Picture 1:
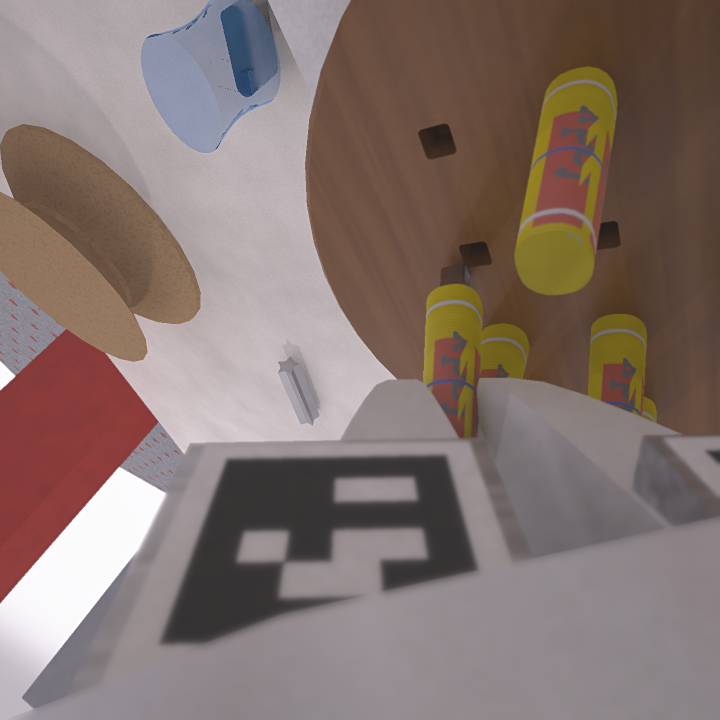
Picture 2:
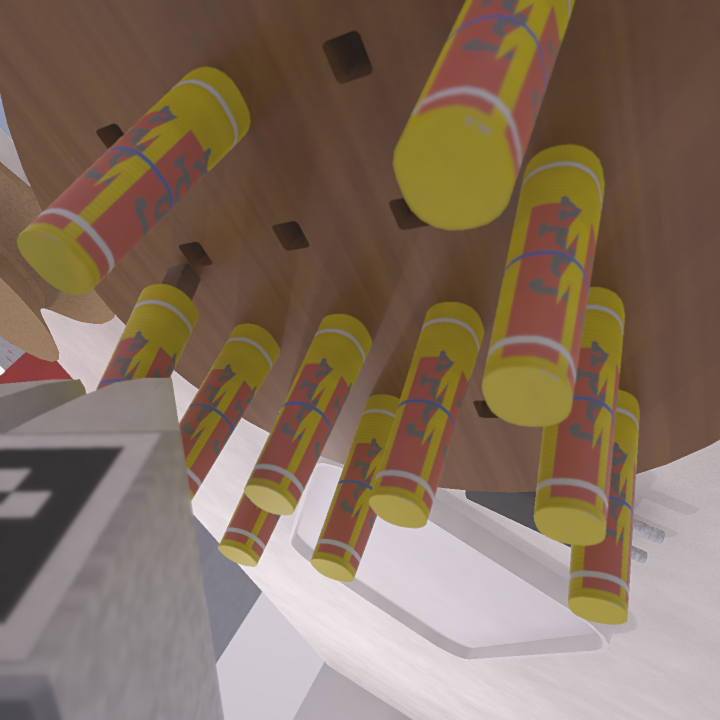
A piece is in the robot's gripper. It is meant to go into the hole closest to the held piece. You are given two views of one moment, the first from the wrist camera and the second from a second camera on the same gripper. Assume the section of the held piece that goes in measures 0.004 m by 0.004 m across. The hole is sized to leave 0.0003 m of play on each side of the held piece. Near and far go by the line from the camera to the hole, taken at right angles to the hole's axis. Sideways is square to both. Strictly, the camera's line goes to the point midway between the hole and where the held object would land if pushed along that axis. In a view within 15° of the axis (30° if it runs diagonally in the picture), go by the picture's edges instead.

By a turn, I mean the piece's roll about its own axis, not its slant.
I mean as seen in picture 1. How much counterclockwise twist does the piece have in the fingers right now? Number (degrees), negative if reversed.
25

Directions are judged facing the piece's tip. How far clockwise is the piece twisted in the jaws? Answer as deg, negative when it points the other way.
25
